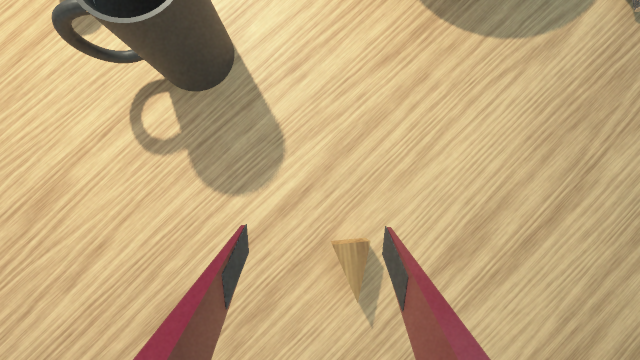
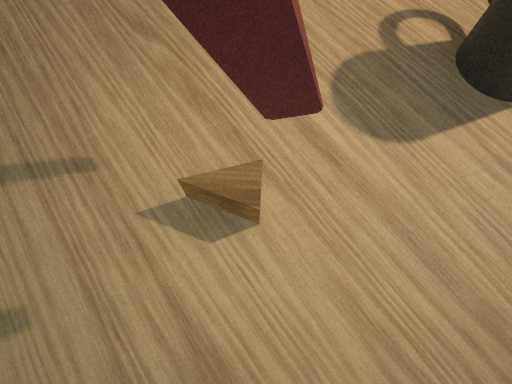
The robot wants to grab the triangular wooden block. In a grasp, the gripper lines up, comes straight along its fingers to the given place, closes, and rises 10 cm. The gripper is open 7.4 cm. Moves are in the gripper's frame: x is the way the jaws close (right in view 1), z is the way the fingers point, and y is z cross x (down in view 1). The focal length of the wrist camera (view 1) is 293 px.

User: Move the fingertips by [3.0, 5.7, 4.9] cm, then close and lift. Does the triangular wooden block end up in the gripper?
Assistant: No

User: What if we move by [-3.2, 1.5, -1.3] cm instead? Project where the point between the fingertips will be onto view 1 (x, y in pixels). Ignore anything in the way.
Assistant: [253, 276]

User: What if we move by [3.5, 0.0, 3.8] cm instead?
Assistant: [368, 209]

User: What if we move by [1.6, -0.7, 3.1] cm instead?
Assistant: [341, 204]

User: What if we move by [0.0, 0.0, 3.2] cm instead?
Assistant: [316, 213]

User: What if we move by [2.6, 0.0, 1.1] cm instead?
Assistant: [360, 229]

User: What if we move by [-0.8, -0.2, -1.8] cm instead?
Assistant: [300, 255]

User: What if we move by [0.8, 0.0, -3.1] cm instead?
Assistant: [333, 277]

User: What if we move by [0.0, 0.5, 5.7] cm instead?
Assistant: [316, 204]
